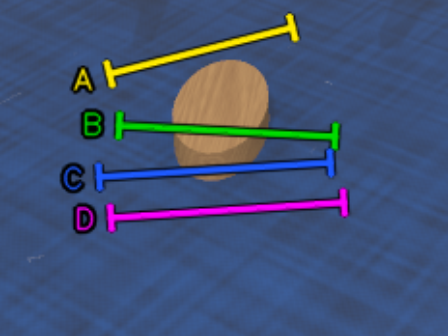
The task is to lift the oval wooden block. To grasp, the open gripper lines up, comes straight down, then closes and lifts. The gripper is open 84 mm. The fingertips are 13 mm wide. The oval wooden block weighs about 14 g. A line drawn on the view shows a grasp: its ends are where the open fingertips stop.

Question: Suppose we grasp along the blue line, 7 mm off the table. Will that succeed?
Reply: No.
